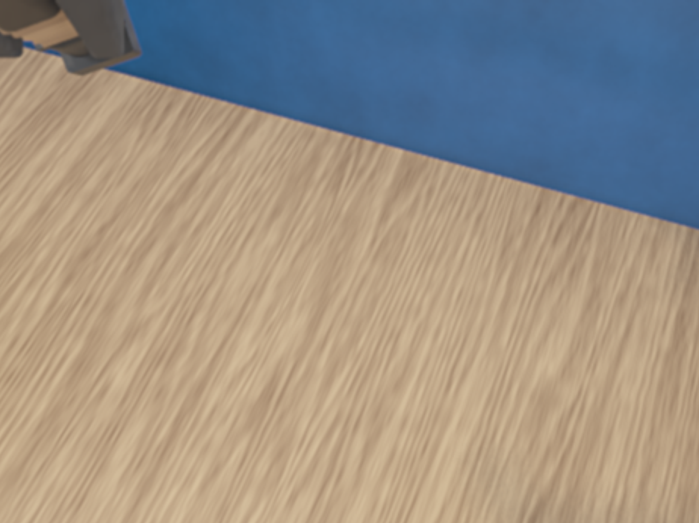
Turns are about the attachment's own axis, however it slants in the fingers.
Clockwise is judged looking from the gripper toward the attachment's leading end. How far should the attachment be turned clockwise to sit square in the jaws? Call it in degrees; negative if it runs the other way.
17

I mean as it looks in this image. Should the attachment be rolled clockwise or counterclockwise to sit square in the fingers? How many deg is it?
17° clockwise
